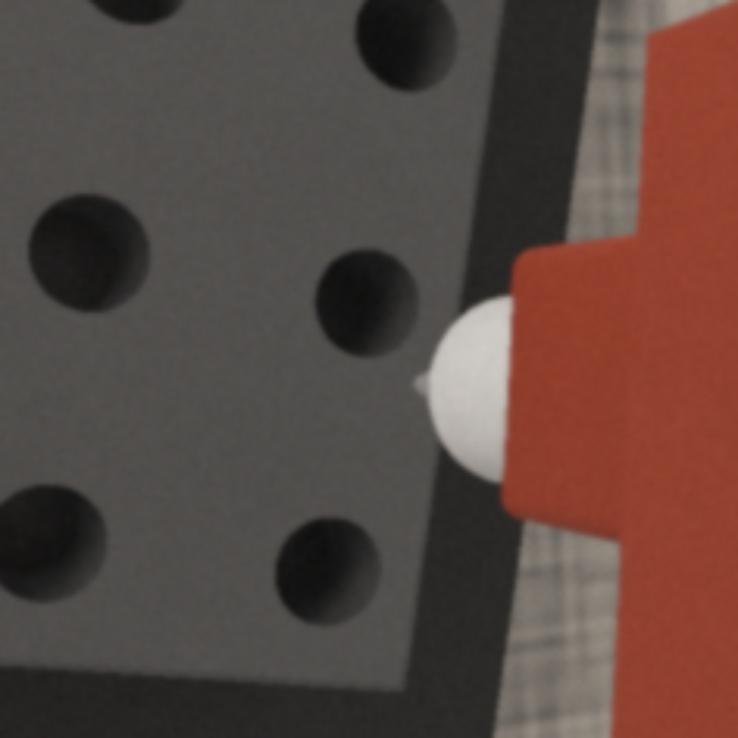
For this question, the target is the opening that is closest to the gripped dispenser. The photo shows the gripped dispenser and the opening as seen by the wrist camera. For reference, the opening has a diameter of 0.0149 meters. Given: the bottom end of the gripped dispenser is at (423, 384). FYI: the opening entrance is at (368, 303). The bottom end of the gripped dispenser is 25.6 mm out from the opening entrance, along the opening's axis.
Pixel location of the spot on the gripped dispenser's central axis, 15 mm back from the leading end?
(469, 387)
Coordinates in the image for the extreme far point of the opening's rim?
(419, 303)
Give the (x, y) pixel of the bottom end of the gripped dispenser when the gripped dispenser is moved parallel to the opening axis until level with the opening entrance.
(358, 380)
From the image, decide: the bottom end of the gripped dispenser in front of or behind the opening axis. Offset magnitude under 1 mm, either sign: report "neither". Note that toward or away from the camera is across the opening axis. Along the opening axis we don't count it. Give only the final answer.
in front
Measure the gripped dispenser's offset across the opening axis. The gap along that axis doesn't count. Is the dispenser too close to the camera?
Yes.
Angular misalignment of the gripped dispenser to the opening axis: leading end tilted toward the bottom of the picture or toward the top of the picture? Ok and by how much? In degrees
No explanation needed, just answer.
0 degrees
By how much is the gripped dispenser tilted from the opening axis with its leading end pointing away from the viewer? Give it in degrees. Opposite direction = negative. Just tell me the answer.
0
